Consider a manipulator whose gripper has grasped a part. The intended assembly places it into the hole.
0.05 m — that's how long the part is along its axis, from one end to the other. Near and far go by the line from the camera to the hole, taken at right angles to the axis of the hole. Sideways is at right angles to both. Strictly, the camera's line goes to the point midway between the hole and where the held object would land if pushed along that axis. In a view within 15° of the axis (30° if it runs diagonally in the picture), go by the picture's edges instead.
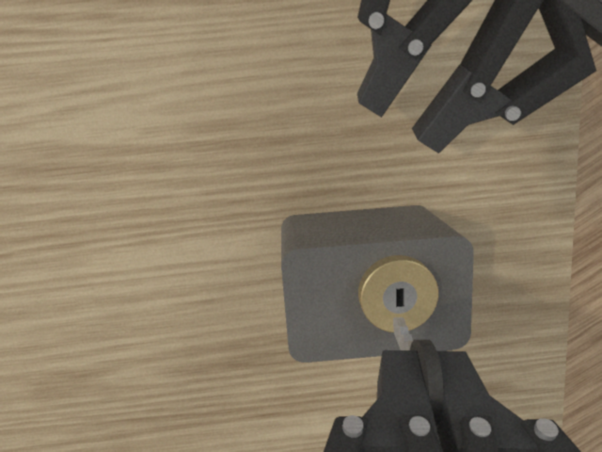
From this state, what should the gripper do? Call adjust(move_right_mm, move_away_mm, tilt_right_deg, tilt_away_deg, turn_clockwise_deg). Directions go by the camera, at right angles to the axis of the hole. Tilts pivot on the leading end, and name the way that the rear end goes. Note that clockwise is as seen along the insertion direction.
adjust(5.1, -0.7, 2, 3, -5)
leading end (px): (396, 320)
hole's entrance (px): (399, 297)
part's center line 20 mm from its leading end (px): (409, 349)
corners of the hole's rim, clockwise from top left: (395, 288), (404, 287), (404, 306), (396, 307)
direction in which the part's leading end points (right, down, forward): [0.01, -0.24, 0.97]
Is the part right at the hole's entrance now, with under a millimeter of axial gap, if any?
no
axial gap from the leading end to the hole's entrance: 13 mm
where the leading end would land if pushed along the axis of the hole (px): (388, 305)
